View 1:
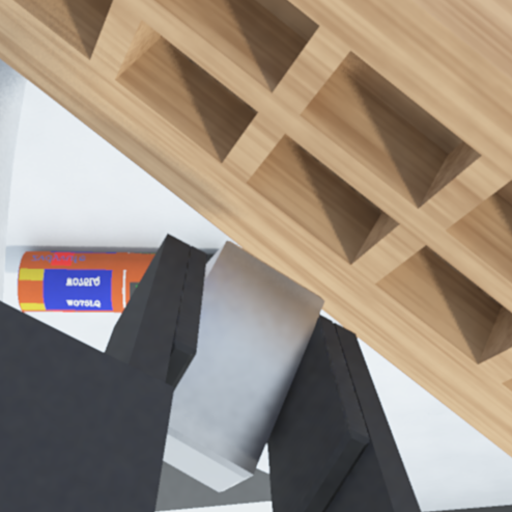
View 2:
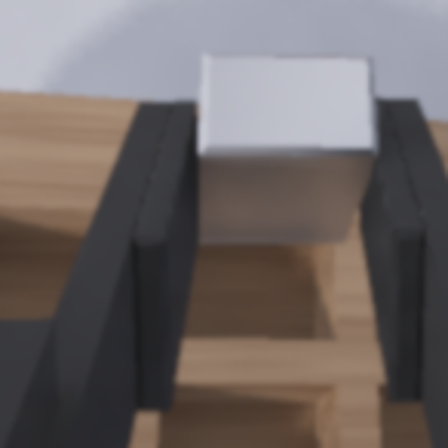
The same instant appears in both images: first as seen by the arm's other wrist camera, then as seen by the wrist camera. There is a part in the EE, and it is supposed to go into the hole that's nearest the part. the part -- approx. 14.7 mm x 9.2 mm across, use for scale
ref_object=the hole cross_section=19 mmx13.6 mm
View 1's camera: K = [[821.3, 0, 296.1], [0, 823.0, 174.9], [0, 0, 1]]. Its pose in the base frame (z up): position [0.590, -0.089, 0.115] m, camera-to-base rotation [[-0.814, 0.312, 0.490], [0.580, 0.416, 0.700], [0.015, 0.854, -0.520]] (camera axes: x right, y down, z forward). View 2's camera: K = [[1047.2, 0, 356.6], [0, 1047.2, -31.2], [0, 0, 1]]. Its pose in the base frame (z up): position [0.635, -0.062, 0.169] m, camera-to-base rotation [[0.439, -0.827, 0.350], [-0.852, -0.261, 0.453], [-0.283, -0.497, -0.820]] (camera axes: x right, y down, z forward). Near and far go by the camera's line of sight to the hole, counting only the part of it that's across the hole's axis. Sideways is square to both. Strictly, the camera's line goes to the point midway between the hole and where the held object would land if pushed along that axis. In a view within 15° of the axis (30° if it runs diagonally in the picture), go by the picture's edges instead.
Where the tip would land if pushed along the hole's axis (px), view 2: (251, 239)
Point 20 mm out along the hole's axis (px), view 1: (247, 310)
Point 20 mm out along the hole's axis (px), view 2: (288, 217)
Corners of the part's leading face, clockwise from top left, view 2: (208, 164), (335, 165), (338, 240), (205, 240)
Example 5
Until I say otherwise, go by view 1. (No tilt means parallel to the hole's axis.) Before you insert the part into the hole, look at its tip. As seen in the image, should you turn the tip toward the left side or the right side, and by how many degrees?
The right side, 7 degrees
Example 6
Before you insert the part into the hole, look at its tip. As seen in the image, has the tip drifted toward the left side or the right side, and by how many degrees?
The left side, 7 degrees
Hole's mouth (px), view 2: (252, 276)
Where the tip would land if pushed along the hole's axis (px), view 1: (307, 216)
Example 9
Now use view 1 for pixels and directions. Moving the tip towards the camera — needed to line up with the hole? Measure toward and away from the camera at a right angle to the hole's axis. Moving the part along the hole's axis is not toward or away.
Yes
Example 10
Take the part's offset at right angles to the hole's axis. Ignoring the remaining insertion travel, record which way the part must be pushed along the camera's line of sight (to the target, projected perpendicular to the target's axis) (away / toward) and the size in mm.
Toward, 4.1 mm
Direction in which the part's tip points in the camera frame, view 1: [0.35, -0.70, 0.63]
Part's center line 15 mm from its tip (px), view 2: (281, 146)
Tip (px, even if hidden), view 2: (272, 201)
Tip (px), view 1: (263, 281)
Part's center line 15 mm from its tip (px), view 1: (216, 380)
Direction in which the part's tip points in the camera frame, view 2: [-0.13, 0.53, 0.84]
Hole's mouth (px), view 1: (319, 202)
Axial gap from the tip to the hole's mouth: 12.7 mm
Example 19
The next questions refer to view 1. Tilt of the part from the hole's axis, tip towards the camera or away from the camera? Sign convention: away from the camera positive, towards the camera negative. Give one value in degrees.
-1
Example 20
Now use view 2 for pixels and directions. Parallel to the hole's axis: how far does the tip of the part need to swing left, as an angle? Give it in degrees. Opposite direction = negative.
6
